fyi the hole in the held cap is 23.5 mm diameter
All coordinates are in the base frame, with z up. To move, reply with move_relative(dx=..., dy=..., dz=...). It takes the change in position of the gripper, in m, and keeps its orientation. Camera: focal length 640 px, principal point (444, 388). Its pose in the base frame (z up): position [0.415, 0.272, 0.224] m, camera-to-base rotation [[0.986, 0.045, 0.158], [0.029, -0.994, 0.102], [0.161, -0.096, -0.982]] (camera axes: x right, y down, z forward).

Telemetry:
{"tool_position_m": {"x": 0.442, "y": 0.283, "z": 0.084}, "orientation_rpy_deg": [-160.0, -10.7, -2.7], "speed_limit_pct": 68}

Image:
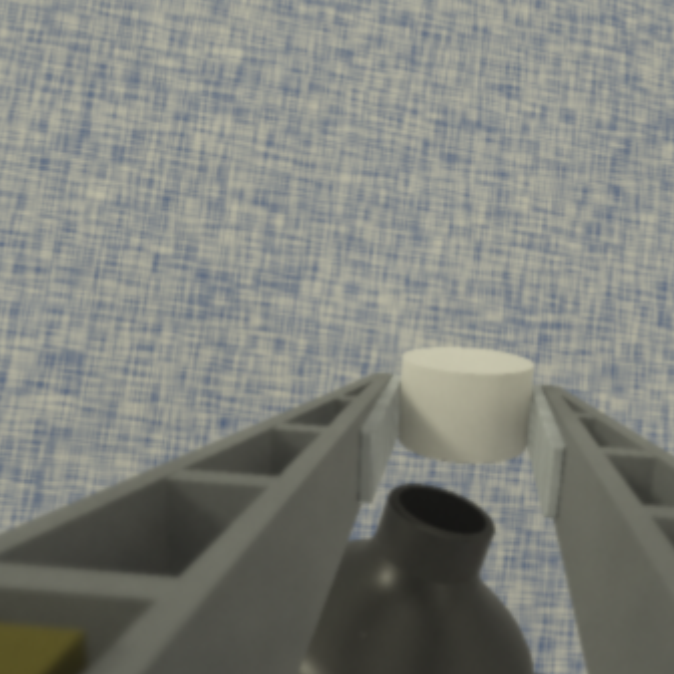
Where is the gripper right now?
{"x": 0.442, "y": 0.283, "z": 0.084}
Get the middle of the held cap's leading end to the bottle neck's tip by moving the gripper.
move_relative(dx=-0.006, dy=-0.014, dz=0.012)
